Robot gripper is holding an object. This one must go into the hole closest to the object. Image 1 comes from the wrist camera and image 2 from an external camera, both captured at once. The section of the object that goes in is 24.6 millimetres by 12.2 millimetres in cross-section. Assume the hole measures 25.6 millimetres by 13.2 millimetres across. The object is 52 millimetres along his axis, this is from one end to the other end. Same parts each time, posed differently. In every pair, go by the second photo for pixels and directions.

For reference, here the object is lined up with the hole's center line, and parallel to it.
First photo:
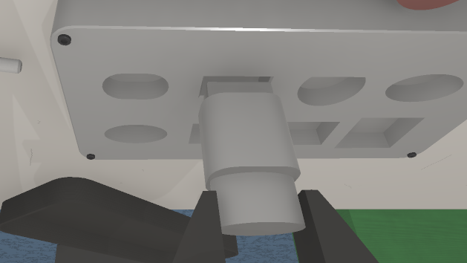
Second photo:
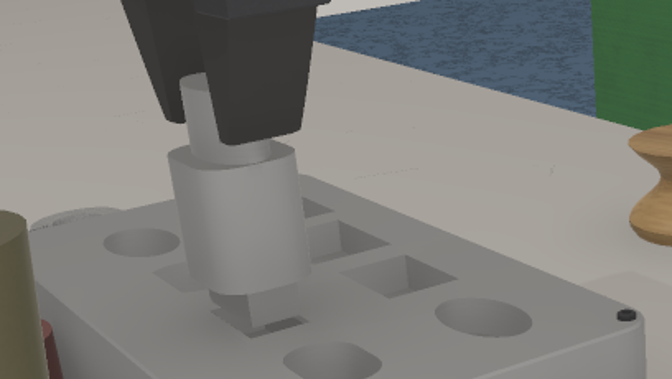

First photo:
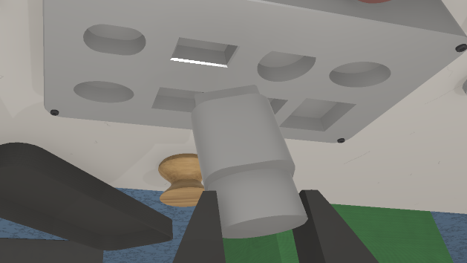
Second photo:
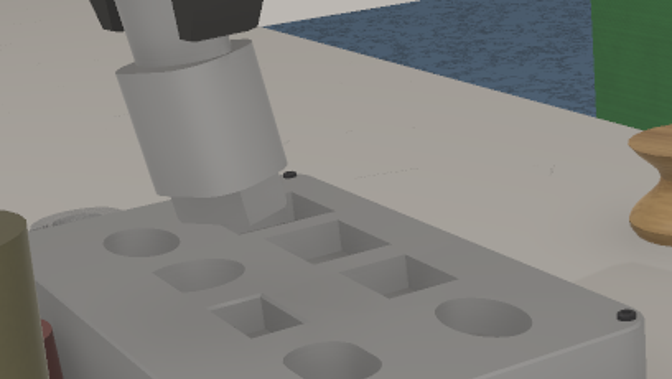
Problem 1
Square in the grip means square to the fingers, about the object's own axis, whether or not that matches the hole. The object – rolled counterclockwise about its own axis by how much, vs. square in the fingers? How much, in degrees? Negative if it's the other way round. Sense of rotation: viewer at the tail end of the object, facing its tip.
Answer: +9

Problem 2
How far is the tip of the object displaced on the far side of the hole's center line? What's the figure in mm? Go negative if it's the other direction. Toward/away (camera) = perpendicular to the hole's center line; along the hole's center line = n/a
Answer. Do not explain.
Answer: +6.2

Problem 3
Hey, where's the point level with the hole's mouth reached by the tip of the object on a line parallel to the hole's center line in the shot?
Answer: [248, 307]

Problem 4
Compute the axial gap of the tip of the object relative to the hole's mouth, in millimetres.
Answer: 22.5 mm

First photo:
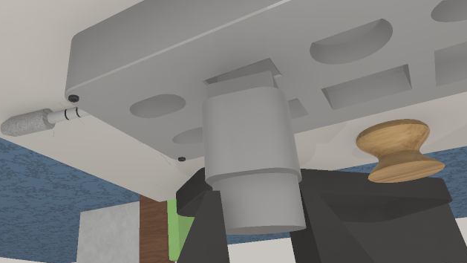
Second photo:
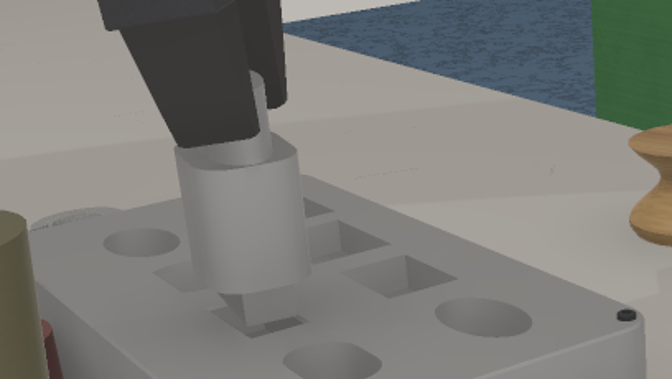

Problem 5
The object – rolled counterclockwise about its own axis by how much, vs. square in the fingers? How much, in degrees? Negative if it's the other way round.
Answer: +29

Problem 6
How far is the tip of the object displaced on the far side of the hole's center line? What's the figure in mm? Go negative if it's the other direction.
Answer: -0.3

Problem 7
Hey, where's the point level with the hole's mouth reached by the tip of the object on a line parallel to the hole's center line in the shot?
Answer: [258, 314]

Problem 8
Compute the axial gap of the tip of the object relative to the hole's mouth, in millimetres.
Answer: 2.5 mm

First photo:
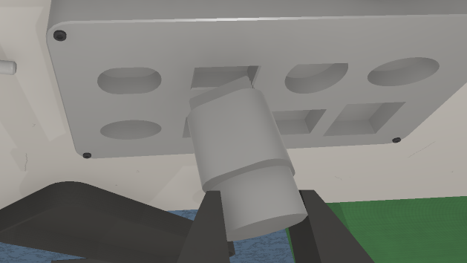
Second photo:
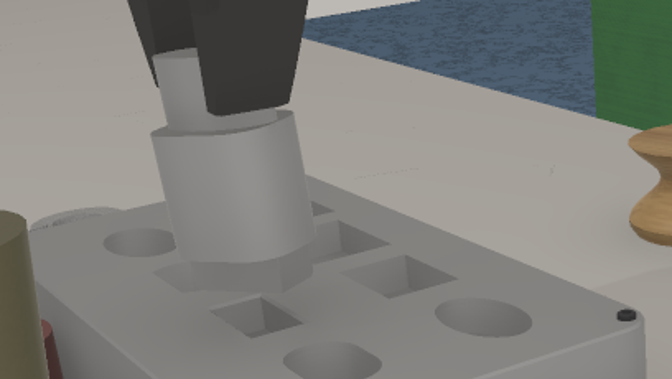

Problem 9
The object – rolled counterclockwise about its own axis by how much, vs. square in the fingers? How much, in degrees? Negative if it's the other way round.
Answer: +30

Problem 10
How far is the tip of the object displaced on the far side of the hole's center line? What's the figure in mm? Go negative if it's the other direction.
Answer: -2.4

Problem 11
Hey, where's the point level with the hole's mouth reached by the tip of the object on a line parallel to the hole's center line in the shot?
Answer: [260, 317]

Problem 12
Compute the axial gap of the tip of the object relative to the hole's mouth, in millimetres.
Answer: 8.4 mm

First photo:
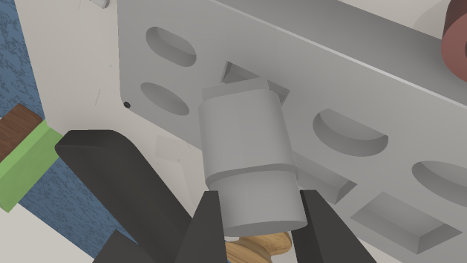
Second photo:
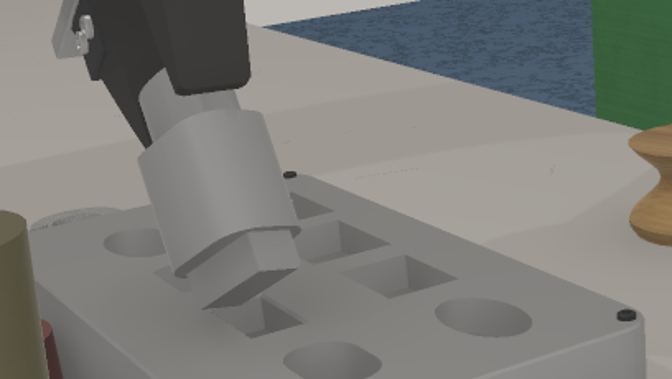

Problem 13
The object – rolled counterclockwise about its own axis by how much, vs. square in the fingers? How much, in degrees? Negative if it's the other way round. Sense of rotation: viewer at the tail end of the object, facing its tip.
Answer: +20

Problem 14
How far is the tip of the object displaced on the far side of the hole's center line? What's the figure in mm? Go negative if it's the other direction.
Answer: -5.3

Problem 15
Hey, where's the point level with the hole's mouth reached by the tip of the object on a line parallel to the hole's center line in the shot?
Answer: [254, 322]

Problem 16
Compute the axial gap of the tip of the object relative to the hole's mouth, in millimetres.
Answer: 8.1 mm

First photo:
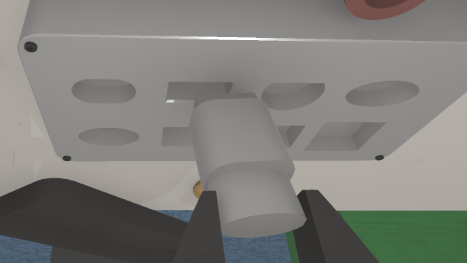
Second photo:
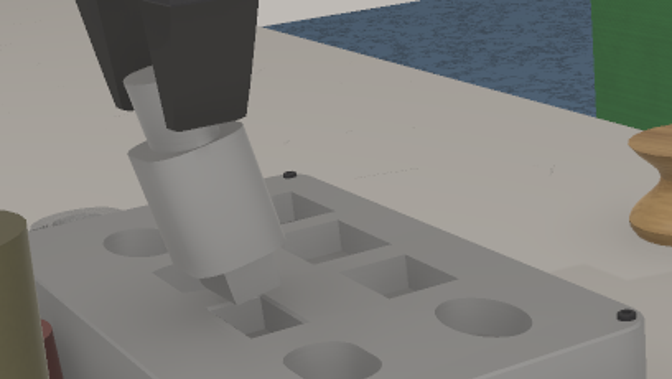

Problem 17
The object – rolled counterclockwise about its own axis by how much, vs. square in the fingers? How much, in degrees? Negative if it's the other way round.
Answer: -2

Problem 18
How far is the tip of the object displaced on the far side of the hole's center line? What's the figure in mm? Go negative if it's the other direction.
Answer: +8.7

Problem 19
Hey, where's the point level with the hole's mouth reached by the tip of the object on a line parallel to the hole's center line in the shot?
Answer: [245, 303]

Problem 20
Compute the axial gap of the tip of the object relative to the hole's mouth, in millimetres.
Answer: 4.5 mm
